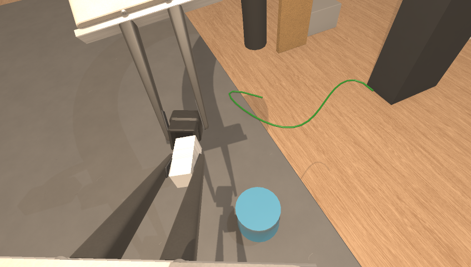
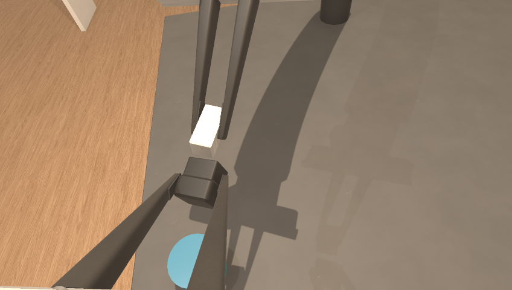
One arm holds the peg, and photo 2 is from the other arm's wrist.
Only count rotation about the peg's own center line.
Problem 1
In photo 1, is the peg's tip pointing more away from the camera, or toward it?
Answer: Away
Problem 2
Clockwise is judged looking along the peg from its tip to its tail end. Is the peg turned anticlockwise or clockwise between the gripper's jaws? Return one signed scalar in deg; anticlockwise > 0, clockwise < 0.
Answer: -13.3
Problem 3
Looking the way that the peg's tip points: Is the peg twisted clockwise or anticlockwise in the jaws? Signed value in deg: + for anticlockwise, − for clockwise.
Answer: 13.3
